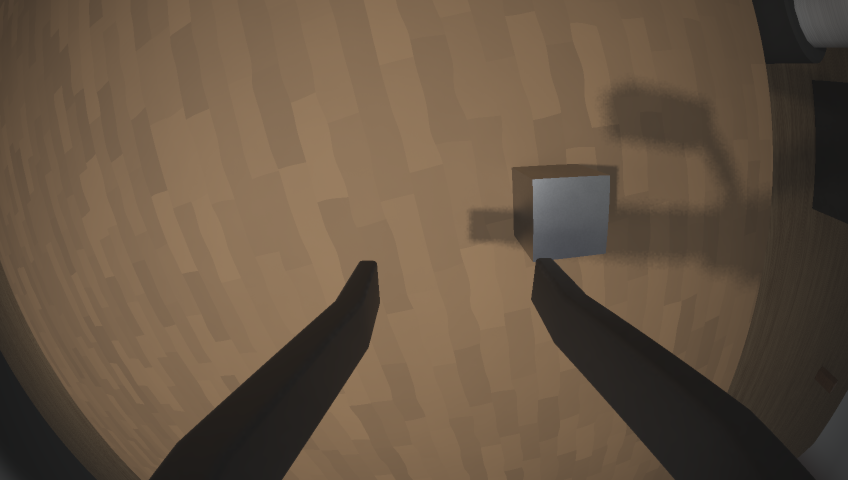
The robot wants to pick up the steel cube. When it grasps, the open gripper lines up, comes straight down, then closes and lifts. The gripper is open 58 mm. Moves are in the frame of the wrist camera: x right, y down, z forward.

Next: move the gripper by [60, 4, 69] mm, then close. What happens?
The fingers miss it, and close on air.

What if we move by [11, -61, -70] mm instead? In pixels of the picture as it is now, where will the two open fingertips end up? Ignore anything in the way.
[393, 3] and [657, 33]

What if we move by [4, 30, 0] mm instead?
[389, 359] and [538, 355]
